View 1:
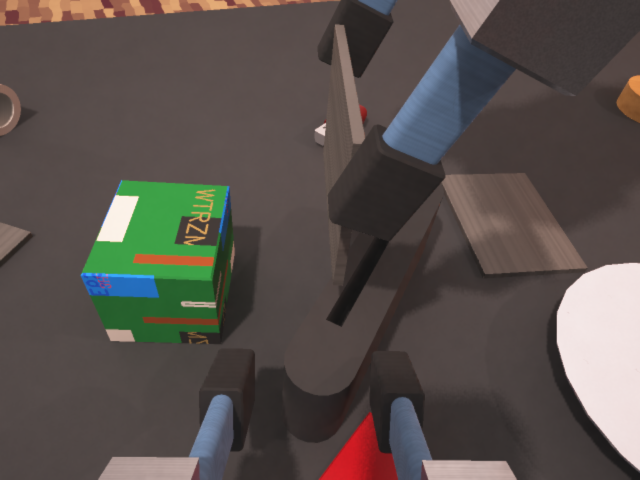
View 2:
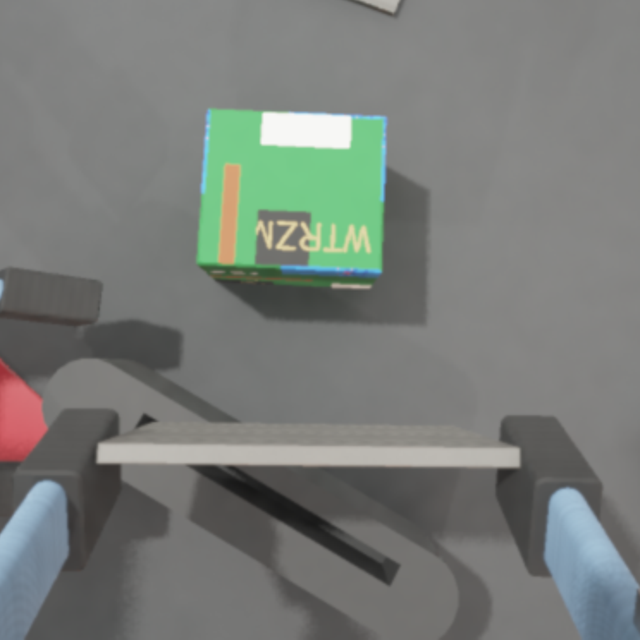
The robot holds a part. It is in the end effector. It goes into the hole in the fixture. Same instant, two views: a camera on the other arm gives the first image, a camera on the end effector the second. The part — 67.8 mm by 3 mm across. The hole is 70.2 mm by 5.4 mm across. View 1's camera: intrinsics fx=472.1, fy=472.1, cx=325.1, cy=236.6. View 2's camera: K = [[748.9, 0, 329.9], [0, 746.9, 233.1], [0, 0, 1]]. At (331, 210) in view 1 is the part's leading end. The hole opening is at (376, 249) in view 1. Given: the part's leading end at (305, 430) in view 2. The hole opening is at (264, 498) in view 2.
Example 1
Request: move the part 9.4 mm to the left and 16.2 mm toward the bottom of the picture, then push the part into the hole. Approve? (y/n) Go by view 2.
No. Twist the part 29° clockwise, as seen from its tail end. Then make that move, and push it straight in.

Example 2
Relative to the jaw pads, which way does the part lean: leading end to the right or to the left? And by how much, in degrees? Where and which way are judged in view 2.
2° left
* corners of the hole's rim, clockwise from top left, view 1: (402, 191), (414, 195), (341, 327), (325, 319)
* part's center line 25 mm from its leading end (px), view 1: (338, 150)
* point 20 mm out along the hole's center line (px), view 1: (386, 208)
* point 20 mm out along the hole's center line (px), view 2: (259, 514)
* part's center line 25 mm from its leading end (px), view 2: (307, 441)
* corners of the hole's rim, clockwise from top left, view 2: (143, 412), (401, 565), (389, 586), (131, 432)
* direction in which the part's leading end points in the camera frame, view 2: [-0.06, 0.18, 0.98]
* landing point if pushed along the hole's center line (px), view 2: (305, 427)
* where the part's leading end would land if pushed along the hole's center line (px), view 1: (328, 229)
